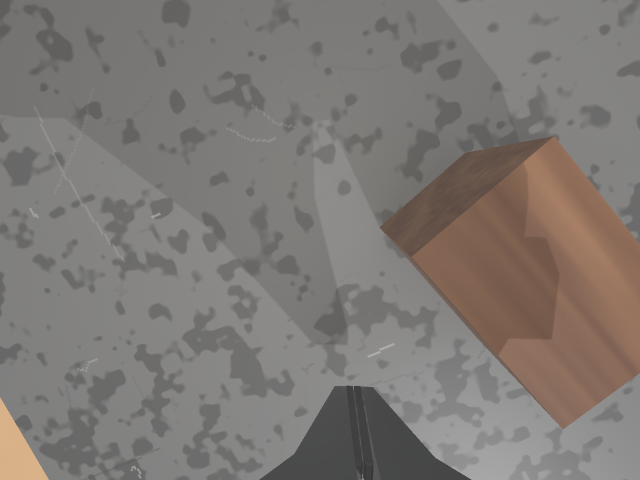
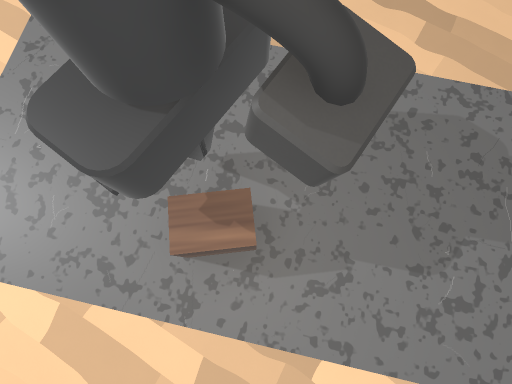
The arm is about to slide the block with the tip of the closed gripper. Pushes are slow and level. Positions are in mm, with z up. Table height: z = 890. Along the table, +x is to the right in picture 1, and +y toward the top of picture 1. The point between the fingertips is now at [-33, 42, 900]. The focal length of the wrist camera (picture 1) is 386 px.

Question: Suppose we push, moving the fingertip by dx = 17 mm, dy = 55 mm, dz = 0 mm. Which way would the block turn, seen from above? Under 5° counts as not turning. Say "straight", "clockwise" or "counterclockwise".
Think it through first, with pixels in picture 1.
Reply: The push goes from [353, 391] to [418, 204].
In picture 1, it goes mostly up.
The center of mass is at [505, 265]. Projected to the push's height, it's at [485, 255].
The push's line passes left of the center of mass.
Pushing up, left of the center of mass, turns it clockwise.
Answer: clockwise
